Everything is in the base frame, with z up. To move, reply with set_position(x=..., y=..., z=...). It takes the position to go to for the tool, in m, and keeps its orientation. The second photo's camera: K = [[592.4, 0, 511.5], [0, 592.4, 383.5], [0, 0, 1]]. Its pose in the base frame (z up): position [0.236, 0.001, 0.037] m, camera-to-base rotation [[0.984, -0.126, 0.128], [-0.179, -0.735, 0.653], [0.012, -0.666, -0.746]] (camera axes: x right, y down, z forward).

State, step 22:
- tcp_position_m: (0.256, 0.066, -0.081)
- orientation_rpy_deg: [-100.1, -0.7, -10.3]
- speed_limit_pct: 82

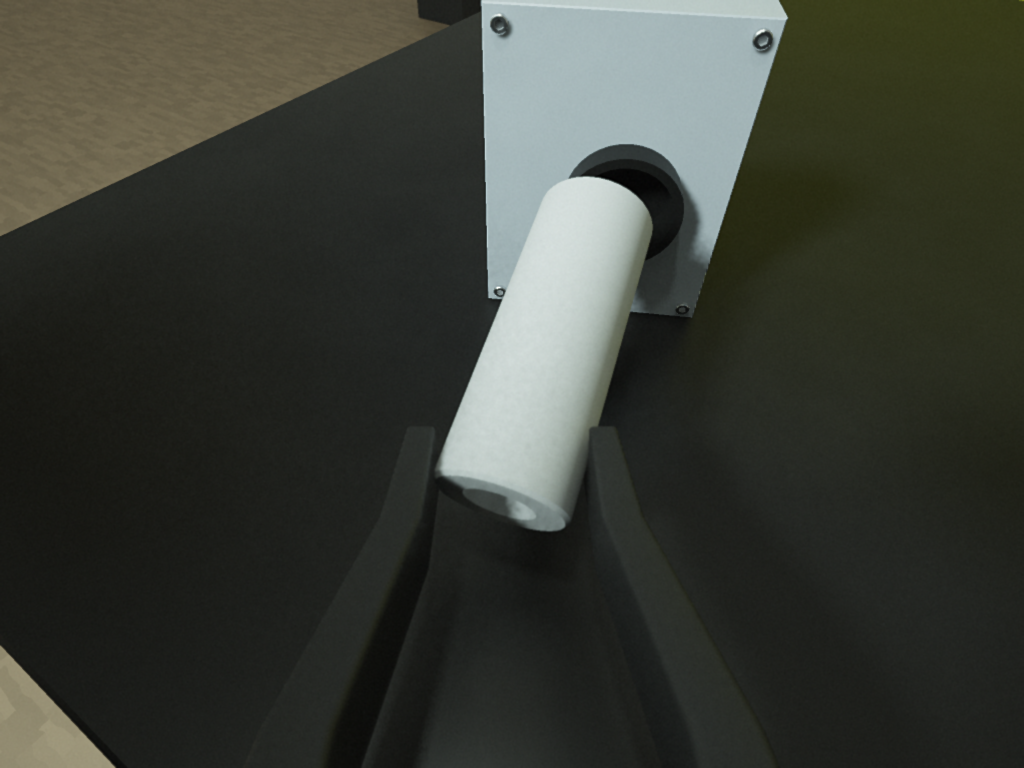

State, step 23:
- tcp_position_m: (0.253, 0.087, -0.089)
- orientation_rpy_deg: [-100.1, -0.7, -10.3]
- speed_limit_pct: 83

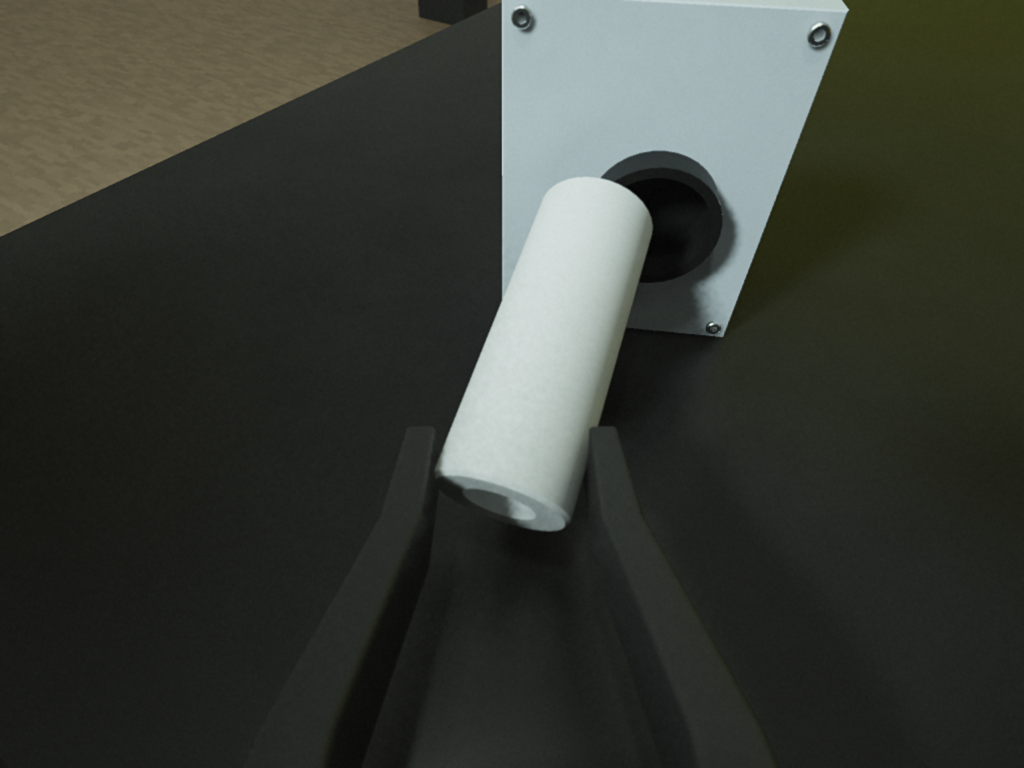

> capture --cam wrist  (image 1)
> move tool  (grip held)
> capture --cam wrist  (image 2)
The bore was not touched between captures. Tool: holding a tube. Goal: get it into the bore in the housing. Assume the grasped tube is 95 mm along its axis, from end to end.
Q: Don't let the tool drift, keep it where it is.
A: set_position(x=0.253, y=0.087, z=-0.089)

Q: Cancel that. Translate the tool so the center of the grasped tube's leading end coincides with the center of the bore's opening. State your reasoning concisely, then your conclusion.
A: Now at (0.253, 0.087, -0.089)
Move by (0.020, 0.000, -0.005)
x: 0.253 + 0.020 = 0.273
y: 0.087 + 0.000 = 0.087
z: -0.089 - 0.005 = -0.094
Answer: set_position(x=0.273, y=0.087, z=-0.094)

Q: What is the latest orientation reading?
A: [-100.1, -0.7, -10.3]

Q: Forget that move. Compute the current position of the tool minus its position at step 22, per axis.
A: (-0.003, 0.021, -0.008)
